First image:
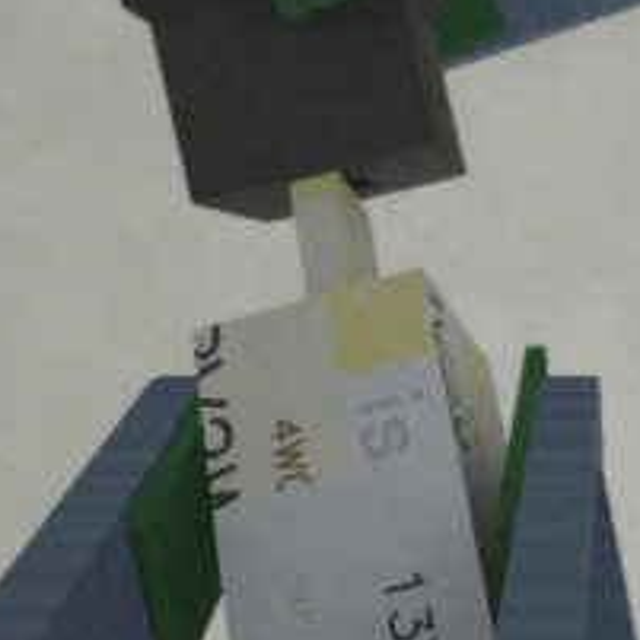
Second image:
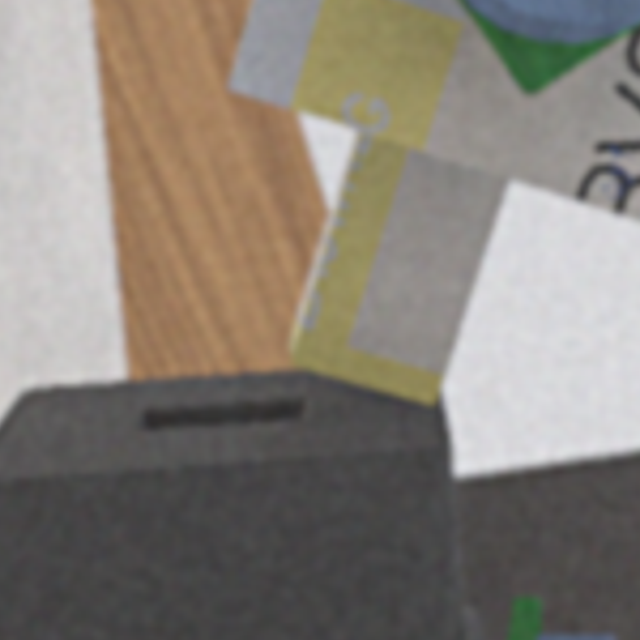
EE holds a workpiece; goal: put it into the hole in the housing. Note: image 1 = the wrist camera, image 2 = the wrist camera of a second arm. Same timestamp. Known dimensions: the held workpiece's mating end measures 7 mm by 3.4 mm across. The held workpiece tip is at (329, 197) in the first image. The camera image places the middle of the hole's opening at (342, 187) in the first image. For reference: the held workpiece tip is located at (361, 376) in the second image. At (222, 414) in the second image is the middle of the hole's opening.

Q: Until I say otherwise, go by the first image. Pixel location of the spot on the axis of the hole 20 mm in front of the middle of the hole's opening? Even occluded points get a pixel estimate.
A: (403, 444)

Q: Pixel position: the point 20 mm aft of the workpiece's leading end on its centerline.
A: (375, 465)

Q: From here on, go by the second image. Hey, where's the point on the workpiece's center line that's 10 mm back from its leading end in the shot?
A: (425, 174)

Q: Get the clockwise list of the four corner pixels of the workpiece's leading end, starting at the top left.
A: (288, 346), (430, 387), (435, 406), (289, 364)

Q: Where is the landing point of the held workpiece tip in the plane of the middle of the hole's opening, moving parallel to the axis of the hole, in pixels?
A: (363, 404)

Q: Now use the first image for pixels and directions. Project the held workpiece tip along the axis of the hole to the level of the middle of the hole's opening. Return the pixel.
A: (325, 178)

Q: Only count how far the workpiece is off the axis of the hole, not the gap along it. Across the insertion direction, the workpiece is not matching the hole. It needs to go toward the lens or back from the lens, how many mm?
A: Back from the lens, 6.5 mm.

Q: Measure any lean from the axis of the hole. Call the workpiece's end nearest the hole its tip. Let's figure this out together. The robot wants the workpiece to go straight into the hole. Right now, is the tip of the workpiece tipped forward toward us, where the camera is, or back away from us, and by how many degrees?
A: Back away from us, 21 degrees.

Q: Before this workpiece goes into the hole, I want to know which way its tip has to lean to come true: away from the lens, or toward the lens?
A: Toward the lens

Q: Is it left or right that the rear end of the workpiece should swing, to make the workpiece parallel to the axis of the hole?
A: right

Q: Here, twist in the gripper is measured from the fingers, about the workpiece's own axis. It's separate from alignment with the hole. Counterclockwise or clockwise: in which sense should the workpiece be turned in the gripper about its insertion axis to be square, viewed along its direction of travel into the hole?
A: Clockwise

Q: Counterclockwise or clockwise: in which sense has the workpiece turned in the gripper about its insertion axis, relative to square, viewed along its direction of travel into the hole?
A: Counterclockwise

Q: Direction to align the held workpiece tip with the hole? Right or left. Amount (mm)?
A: 1.1 mm right

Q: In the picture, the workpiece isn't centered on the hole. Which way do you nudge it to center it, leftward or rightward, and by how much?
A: Rightward, 1.1 mm
